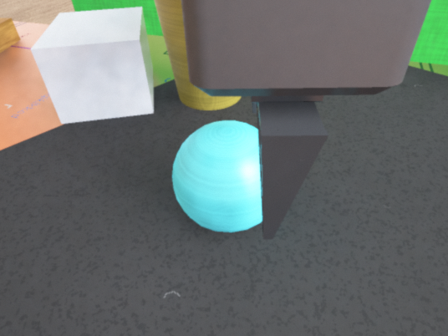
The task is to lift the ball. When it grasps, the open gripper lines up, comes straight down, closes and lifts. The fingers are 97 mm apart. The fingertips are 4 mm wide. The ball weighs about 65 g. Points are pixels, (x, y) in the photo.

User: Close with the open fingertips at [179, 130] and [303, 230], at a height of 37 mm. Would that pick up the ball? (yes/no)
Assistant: yes
